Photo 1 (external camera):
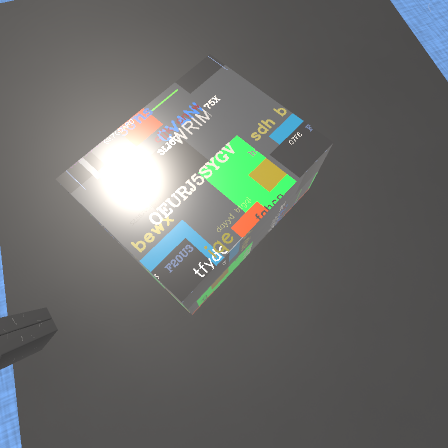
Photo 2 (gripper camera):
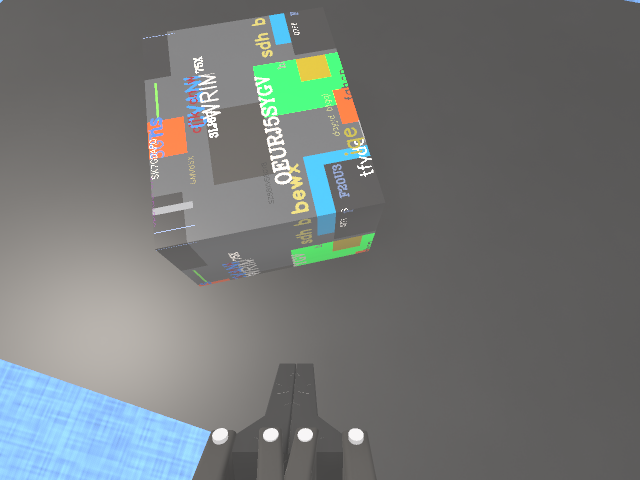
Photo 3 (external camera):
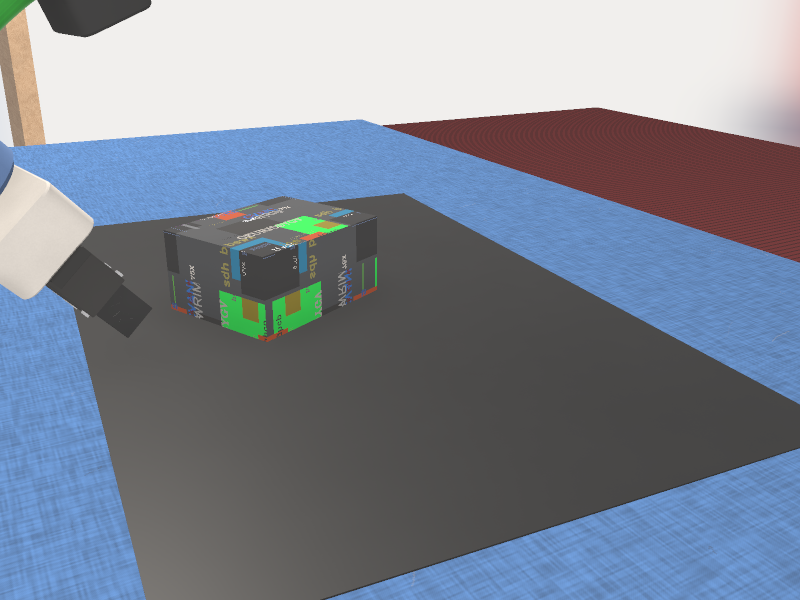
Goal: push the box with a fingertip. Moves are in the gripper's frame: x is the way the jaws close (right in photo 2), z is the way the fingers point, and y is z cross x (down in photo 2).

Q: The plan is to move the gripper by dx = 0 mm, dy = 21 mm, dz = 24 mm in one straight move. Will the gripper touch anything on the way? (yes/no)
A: yes

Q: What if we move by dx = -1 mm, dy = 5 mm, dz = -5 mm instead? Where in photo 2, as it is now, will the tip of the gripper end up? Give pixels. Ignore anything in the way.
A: (295, 405)

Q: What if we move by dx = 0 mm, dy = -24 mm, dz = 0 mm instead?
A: (295, 334)

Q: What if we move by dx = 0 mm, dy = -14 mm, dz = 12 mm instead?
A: (297, 339)
